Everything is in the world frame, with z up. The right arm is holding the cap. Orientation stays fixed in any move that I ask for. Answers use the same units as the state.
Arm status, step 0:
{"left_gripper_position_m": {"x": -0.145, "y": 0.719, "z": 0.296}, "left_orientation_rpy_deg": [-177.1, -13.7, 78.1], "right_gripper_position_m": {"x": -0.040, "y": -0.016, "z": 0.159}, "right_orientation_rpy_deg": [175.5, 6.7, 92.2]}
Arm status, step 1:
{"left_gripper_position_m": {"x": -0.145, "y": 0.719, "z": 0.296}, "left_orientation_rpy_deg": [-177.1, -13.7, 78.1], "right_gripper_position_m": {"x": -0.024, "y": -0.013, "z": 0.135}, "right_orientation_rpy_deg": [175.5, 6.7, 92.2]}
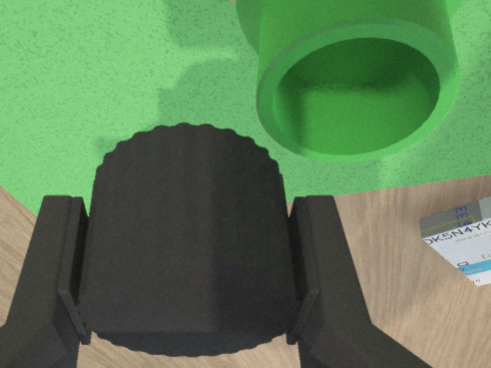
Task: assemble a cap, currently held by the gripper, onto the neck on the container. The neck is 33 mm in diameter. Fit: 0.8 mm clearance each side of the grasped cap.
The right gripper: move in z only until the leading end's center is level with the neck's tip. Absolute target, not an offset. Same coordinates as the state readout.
{"x": -0.024, "y": -0.013, "z": 0.131}
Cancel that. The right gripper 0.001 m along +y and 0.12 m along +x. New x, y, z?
{"x": 0.096, "y": -0.012, "z": 0.135}
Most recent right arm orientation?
[175.5, 6.7, 92.2]
